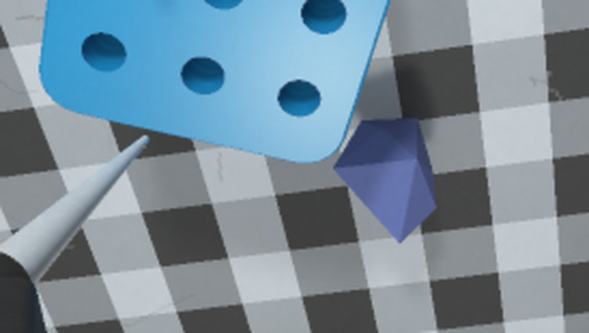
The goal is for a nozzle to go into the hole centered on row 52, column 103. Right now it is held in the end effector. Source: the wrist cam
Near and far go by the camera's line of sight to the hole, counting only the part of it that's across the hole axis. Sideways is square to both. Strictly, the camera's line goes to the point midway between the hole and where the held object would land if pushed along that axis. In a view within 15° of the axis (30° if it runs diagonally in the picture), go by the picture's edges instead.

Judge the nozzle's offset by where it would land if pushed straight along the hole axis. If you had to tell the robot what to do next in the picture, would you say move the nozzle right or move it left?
I'd say move it left.
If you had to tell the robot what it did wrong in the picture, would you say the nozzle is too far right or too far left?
I'd say it's too far right.
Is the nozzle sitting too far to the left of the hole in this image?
No
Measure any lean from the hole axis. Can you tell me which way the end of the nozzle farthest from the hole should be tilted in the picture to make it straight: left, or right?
Right
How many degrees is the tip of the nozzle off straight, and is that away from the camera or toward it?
10.4°, away from the camera
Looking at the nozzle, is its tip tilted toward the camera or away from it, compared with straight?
away
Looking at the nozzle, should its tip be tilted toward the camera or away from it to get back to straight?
toward
